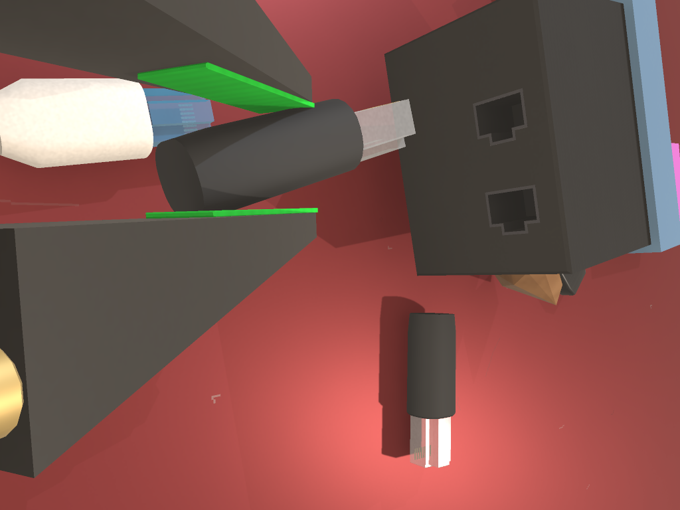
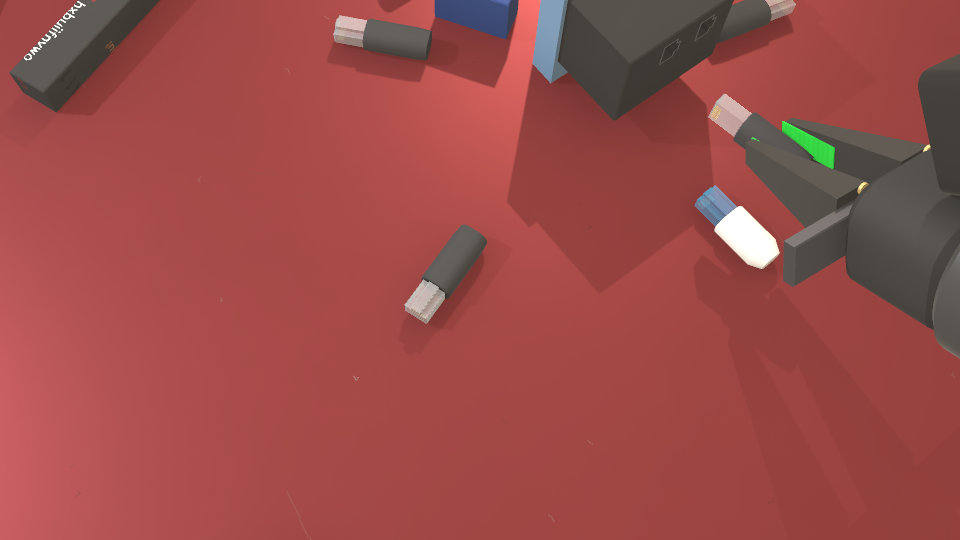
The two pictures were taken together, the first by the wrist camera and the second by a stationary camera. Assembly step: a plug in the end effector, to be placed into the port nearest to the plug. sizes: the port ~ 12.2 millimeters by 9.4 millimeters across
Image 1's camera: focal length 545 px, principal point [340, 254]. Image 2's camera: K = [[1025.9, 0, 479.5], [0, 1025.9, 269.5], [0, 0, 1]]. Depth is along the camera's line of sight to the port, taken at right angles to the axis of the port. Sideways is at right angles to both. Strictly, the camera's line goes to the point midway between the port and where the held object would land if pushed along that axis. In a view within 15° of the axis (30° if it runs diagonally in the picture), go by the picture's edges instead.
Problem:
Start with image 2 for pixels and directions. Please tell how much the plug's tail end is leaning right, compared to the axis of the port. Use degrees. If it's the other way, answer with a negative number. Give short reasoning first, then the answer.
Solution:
Tip at [716, 105]
20 mm back along its center line: [752, 132]
If it were straight, that would be at [747, 137]
The difference has a component of 6.7 px right
At about 2.4 px/mm, that's 6.7 / 2.4 = 2.8 mm
Its tail end leans asin(2.8 / 20) = 8° that way, so its tip points left
Answer: 8

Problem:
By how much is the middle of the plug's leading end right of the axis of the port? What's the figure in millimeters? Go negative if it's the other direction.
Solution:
-1.5

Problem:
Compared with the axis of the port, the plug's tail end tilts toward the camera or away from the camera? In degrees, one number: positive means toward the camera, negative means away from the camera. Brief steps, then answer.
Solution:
If it were straight, the plug would be seen about 75° from end-on
It's seen about 81° from end-on
Its tail end leans 81 - 75 = 6° away from the camera, so its tip points toward the camera
Answer: -6

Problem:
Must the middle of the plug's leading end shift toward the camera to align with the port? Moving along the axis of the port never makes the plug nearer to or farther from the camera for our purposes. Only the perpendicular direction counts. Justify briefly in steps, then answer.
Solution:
Image 2: tip at [716, 105], port at [668, 51]
Image 1: tip at [391, 120], port at [499, 114]
Let g be the gap along the axis, d the offset away from image 2's camera, and s the offset to the right in image 2
s ≈ -1.5 mm
In image 2 it looks 31.2 mm out along the axis: 0.95 g + 0.32 d = 31.2
In image 1 it looks 0.7 mm across the axis (down is positive): 0.7 d + 0.71 s = 0.7
Solving: g = 32.0 mm, d = 2.5 mm
Answer: yes

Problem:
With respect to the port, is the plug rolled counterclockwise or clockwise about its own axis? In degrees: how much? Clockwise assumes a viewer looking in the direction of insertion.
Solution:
clockwise, 5 deg
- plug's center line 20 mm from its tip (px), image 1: [315, 142]
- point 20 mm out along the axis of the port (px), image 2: [699, 82]
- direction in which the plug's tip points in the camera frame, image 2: [-0.74, -0.63, 0.23]
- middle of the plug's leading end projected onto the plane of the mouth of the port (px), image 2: [667, 55]
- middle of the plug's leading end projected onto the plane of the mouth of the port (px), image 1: [488, 118]

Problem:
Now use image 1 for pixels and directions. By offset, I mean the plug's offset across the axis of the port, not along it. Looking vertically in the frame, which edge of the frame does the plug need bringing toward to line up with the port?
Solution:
The top edge
